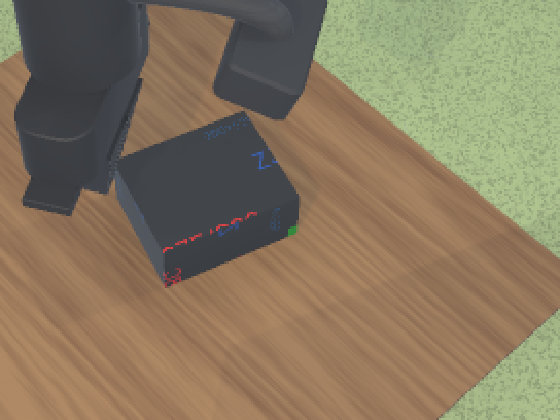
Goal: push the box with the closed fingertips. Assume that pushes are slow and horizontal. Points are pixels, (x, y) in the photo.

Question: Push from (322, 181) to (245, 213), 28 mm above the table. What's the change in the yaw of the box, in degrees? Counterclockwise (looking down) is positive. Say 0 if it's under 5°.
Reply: -27
